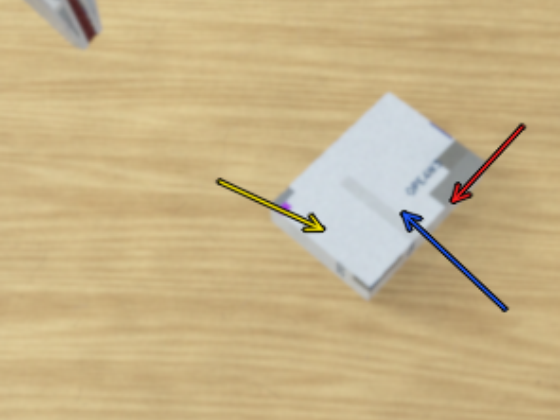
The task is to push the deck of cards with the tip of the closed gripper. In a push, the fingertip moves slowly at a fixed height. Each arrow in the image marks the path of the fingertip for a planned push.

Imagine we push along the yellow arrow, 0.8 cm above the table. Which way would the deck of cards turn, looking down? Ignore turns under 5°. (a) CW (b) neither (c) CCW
c
